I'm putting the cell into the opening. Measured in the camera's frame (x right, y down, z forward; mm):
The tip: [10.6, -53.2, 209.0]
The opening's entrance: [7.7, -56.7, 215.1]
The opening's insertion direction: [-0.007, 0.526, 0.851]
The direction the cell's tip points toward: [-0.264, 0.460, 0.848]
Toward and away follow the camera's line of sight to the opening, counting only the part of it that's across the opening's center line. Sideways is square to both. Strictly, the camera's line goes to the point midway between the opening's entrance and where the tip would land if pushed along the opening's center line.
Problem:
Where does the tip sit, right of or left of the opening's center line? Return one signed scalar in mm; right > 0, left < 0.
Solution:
+3
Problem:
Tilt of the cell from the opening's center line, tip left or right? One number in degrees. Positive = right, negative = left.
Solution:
-15
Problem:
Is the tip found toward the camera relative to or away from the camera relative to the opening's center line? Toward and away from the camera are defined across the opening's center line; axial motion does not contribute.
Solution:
toward
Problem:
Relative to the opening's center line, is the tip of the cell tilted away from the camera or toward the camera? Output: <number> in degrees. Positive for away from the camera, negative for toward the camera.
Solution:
+2
